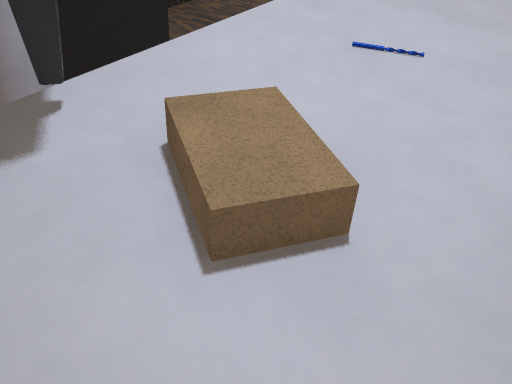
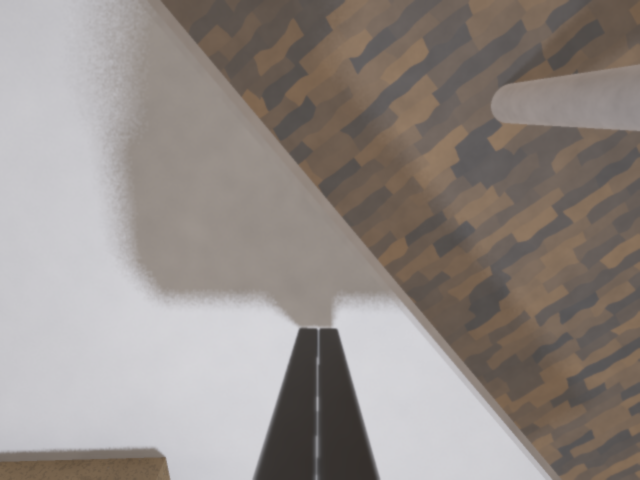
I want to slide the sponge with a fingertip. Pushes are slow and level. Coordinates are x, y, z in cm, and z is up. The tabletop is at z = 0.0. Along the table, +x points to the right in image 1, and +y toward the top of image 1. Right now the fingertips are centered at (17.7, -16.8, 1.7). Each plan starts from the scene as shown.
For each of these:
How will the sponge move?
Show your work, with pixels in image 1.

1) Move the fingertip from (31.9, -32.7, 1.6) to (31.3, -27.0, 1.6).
Center of mass: (248, 160)
Path: (269, 260) to (254, 178)
Looking along the push, its line passes 0.1 cm right of the center of mass.
That leaves almost no lever to turn it.
Answer: It slides along with almost no turn.

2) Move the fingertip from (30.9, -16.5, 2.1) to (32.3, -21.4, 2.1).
Center of mass: (248, 160)
Path: (249, 83) to (271, 118)
Looking along the push, its line passes 2.3 cm left of the center of mass.
Pushing on the left turns it clockwise.
Answer: It slides, and turns clockwise by about 10° (seen from above).
